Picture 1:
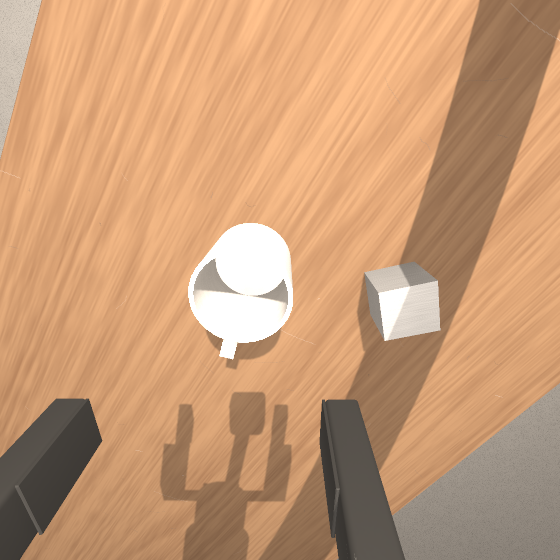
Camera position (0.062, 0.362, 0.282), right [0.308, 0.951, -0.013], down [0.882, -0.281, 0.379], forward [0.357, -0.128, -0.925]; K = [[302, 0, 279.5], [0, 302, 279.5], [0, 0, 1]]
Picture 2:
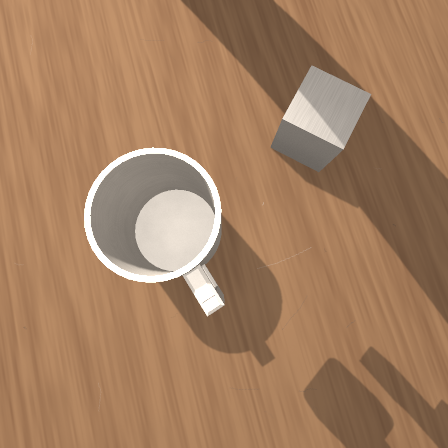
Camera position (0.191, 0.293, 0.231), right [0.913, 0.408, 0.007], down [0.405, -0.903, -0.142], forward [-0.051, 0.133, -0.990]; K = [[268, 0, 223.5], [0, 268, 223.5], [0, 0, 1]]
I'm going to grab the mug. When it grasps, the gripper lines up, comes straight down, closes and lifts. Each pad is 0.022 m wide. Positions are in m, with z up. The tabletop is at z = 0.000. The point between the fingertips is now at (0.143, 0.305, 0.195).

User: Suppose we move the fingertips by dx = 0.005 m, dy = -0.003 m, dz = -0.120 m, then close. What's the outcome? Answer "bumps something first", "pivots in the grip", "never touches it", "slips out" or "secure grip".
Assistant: secure grip

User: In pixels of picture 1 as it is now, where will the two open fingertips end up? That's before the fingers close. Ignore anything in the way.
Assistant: (186, 298) and (300, 298)

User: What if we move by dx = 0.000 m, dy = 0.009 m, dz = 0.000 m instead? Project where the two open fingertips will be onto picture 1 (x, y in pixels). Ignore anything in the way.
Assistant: (115, 415) and (342, 416)

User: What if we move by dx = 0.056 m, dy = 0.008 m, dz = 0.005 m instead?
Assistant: (173, 516) and (373, 518)

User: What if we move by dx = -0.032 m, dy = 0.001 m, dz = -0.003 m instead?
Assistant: (57, 350) and (300, 351)
